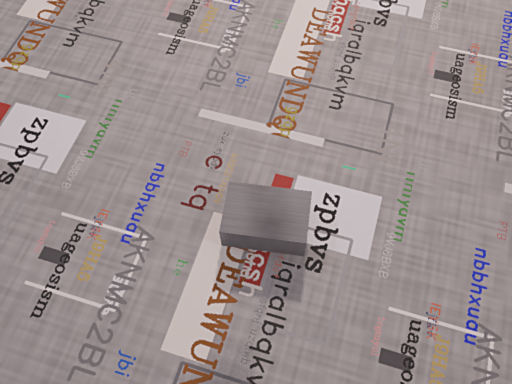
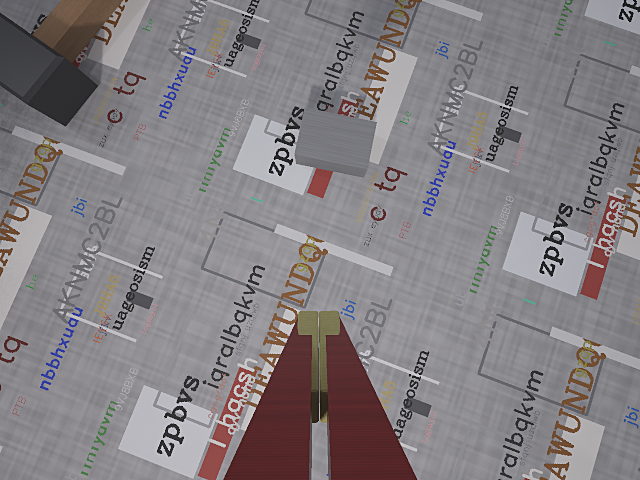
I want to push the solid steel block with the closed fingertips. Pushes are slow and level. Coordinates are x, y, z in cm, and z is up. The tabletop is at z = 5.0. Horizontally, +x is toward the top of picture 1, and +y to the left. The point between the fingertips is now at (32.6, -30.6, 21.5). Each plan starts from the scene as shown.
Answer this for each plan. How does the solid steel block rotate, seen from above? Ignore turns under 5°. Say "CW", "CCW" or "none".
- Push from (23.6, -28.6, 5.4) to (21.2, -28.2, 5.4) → CCW
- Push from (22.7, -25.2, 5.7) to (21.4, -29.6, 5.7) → CW
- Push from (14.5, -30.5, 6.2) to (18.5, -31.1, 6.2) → CCW
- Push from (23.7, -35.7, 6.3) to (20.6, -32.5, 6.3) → CW
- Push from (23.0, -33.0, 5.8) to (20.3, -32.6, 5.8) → CW
